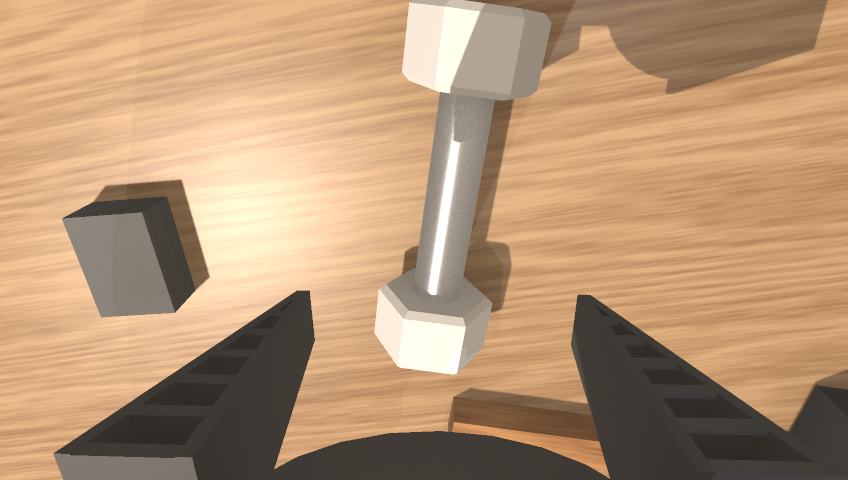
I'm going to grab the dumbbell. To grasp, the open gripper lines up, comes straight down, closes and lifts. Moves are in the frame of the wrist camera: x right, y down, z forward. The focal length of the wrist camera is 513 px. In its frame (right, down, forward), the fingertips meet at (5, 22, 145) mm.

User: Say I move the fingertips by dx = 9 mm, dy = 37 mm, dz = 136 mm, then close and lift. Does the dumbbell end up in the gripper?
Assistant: No

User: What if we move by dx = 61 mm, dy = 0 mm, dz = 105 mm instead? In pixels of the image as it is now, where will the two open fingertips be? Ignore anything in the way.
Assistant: (483, 284) and (636, 286)

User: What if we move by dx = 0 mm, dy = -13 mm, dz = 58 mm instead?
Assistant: (344, 261) and (531, 263)

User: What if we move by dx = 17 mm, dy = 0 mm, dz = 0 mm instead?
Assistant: (372, 315) and (635, 320)
